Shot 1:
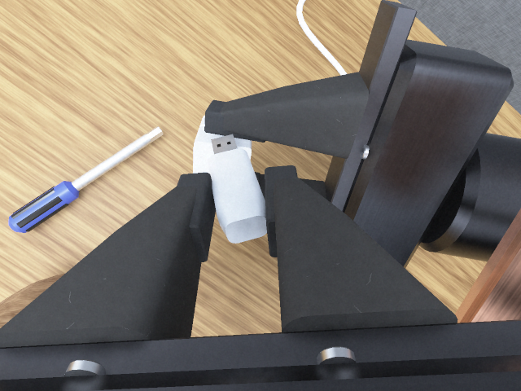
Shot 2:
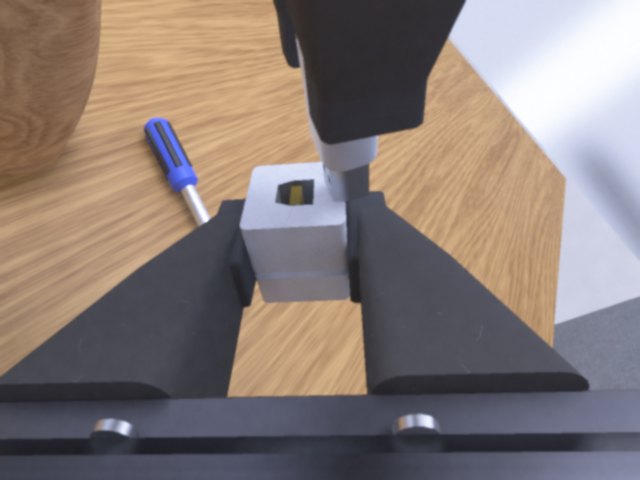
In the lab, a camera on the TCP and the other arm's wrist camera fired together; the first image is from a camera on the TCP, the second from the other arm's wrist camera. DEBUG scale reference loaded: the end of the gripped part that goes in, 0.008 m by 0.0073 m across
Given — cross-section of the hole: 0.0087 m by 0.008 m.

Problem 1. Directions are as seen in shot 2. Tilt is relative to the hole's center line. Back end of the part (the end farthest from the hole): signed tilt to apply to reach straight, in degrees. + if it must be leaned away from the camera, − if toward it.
13°
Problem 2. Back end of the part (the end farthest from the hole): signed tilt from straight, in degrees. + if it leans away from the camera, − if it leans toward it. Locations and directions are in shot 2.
-13°
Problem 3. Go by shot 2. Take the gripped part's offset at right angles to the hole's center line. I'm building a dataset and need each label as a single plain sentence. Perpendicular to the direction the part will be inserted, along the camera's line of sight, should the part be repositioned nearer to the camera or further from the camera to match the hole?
It should be repositioned further from the camera.
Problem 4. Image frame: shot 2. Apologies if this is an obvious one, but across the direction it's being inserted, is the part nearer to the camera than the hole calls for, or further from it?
nearer
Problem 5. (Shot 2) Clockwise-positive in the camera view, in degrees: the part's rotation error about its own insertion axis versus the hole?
-17°
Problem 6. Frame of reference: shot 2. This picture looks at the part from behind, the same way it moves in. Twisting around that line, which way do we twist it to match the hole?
Clockwise.
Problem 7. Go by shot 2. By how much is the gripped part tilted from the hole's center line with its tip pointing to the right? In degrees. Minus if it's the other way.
1
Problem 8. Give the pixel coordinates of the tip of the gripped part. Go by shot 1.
[224, 145]
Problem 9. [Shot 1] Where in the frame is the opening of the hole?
[221, 168]
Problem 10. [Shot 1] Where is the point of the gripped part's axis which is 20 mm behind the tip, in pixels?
[232, 176]
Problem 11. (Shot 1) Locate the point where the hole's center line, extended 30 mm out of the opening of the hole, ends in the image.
[212, 219]
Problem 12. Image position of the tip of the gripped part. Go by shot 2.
[345, 186]
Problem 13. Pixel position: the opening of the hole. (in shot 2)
[295, 192]
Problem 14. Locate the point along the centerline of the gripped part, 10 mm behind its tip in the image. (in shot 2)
[343, 152]
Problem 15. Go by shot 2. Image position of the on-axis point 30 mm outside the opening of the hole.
[270, 43]
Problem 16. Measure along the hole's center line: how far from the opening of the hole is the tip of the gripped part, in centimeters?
0.1 cm
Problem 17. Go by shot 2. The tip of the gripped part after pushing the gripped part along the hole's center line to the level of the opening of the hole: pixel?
[345, 190]
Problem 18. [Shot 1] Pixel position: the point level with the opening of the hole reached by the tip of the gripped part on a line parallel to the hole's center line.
[224, 143]
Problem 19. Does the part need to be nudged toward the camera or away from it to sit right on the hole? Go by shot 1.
Away from it
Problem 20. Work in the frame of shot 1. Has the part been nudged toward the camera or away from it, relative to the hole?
Toward it
